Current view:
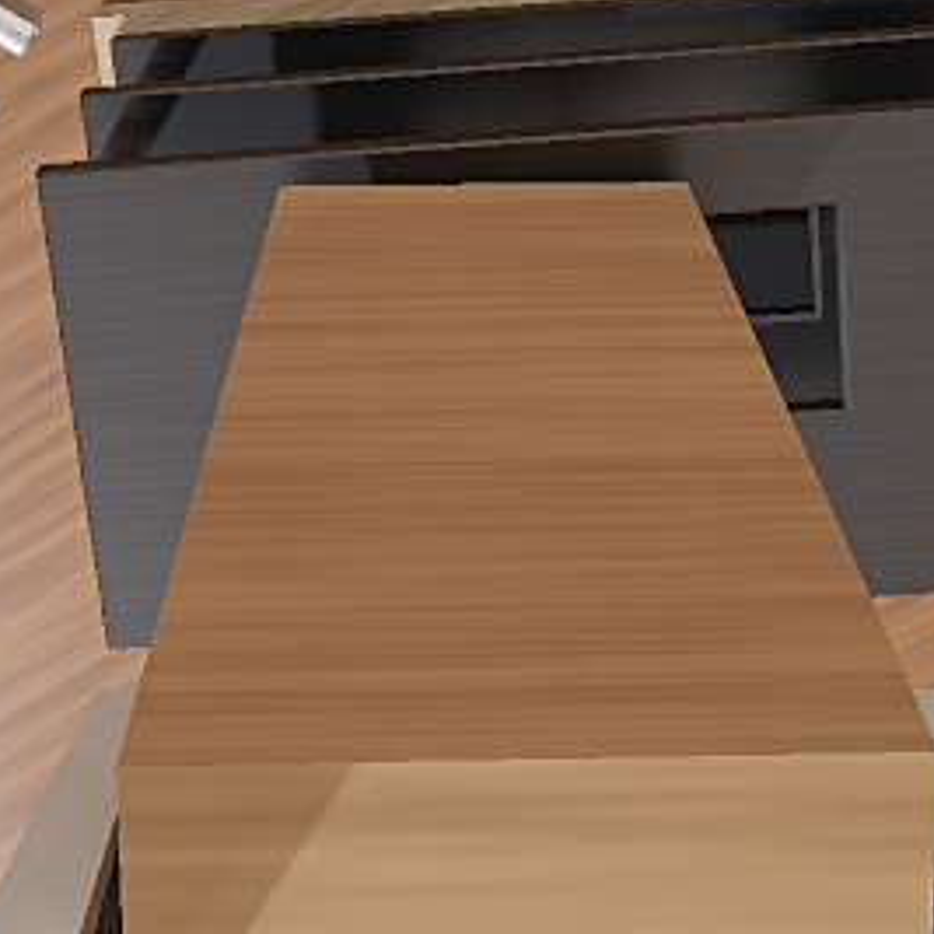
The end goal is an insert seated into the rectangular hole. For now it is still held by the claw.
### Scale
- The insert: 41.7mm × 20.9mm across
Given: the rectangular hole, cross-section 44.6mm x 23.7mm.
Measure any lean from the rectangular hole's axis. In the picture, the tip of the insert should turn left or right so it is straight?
right

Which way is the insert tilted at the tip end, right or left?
Left

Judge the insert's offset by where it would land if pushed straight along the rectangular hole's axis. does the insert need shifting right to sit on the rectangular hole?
yes

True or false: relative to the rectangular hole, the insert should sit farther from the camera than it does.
True

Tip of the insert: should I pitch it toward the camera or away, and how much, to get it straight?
Toward, 6.9°

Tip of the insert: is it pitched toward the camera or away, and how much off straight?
Away, 6.9°

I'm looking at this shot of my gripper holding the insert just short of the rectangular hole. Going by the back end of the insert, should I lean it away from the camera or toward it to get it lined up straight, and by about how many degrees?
Away from the camera, 6.9°

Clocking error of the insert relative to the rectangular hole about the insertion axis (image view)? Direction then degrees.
CW 4.4 deg
